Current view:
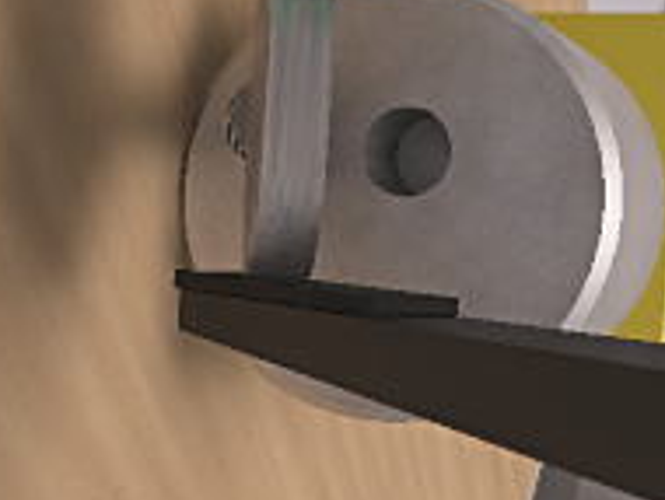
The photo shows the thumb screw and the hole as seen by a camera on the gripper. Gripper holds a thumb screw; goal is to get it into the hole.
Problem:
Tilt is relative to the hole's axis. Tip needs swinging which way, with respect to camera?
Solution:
Toward the camera.

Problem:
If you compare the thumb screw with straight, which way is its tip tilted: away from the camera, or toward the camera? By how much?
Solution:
Away from the camera, 24 degrees

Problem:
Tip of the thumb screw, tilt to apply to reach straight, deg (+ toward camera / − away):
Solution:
24°

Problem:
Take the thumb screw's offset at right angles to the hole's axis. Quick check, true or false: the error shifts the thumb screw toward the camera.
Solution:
False
